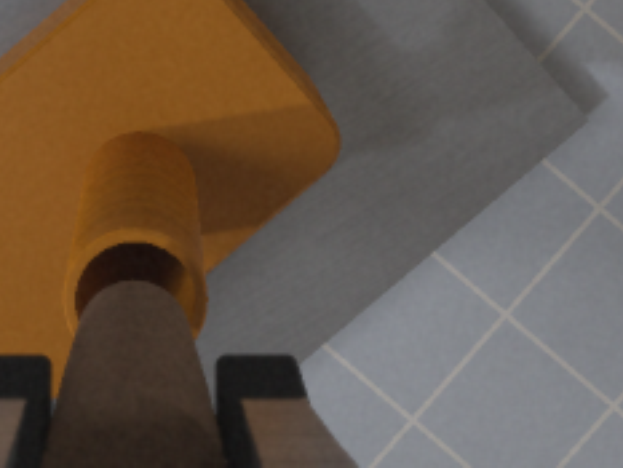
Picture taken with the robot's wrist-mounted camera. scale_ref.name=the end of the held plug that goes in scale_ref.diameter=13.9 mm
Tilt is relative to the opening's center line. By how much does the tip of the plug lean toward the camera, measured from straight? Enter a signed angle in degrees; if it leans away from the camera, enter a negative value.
-9°
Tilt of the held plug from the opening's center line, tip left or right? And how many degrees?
left, 1°
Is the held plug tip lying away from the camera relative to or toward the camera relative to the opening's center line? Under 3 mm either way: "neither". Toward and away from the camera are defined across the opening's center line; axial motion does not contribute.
neither
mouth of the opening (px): [135, 301]
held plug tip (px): [133, 340]
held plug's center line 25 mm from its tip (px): [133, 449]
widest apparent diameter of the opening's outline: 121 px
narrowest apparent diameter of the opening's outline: 118 px
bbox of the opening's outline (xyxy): [74, 241, 195, 361]
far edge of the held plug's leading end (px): [131, 401]
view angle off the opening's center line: 26°
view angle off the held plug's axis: 19°
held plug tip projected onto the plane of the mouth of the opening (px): [135, 291]
